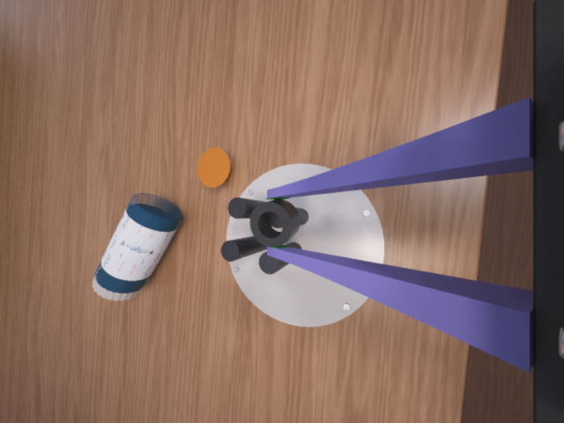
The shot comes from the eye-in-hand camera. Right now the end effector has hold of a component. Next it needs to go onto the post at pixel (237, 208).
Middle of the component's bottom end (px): (280, 219)
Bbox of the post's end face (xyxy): [227, 197, 246, 218]
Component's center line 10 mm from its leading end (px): (274, 222)
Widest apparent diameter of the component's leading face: 42 px
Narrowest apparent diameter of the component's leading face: 37 px
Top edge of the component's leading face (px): (279, 199)
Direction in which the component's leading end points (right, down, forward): [0.41, -0.19, 0.89]
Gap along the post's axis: 4.0 mm
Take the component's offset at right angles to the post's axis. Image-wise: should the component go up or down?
Up
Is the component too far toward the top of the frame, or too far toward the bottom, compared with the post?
Too far toward the bottom
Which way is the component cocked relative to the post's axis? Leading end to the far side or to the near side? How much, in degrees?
3° to the near side
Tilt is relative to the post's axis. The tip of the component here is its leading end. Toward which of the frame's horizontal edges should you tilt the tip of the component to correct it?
Toward the bottom edge
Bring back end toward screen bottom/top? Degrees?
Toward screen top, 11°
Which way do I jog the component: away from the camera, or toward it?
away
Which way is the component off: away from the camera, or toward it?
toward
